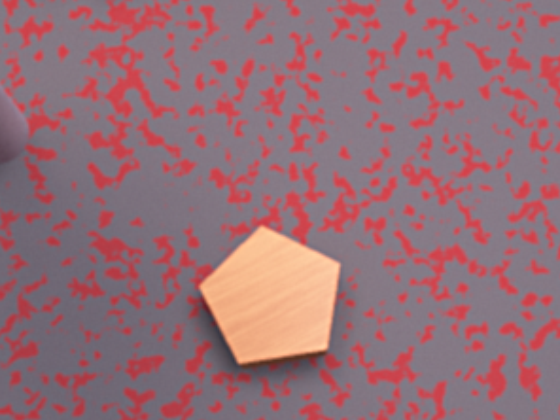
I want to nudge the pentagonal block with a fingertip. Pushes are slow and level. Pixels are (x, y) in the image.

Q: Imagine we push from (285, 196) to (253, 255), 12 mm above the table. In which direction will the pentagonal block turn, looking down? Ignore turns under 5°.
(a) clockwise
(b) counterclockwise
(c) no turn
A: b

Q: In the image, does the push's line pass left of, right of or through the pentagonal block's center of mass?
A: Left of it

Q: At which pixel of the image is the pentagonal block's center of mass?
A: (274, 301)

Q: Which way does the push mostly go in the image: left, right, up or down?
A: down
